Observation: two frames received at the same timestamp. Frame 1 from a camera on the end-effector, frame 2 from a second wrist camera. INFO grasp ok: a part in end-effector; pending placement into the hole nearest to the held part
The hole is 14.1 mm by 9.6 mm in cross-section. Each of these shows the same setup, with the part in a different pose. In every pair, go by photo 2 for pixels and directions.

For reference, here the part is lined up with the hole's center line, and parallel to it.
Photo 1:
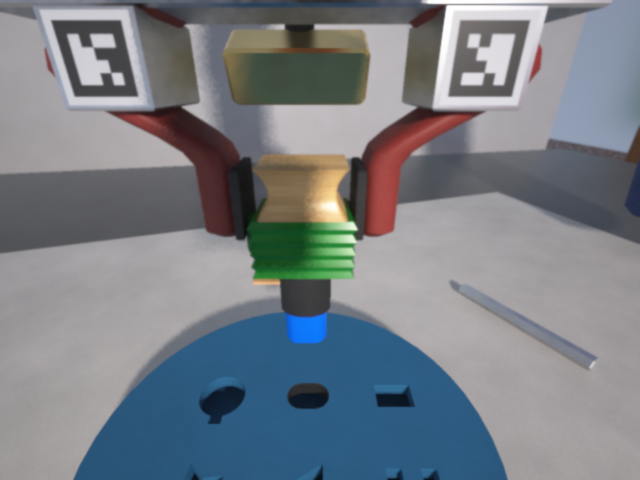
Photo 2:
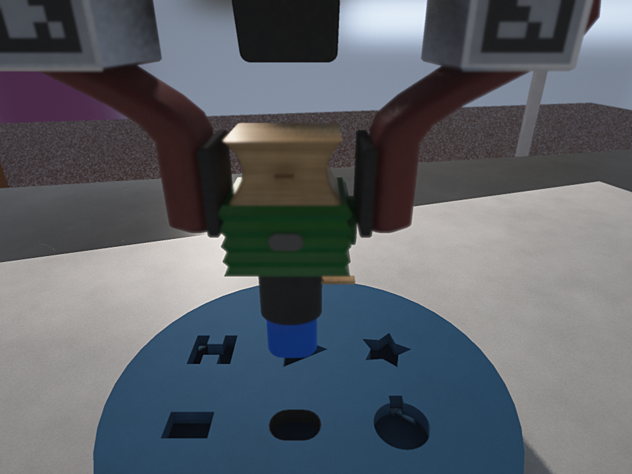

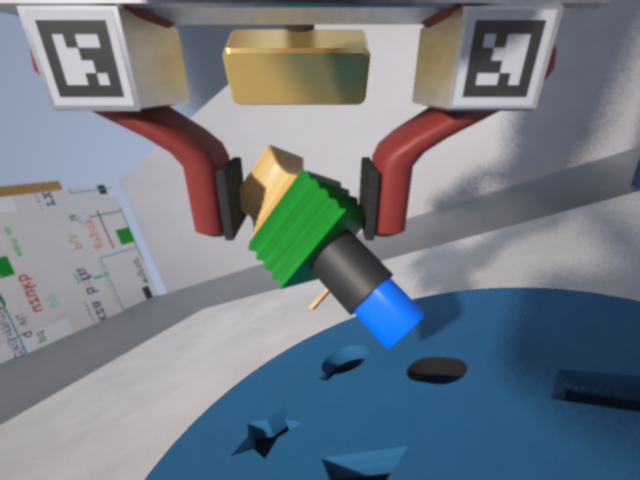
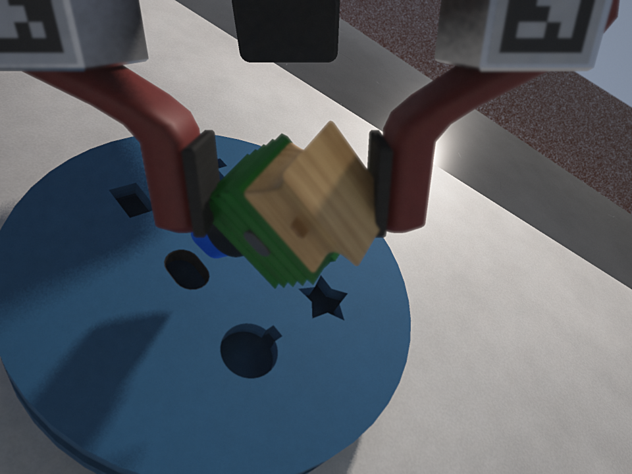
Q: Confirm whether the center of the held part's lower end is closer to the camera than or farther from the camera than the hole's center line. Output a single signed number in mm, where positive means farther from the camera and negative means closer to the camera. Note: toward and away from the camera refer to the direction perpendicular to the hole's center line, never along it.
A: 2.7
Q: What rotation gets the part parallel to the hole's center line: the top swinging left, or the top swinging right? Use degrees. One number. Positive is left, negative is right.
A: 21.4
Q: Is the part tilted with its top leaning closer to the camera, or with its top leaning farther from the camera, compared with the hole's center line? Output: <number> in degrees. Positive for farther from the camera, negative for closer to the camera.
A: -24.6
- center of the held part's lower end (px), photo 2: (209, 238)
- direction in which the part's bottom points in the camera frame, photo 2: [-0.64, 0.16, 0.75]
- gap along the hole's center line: 12.2 mm
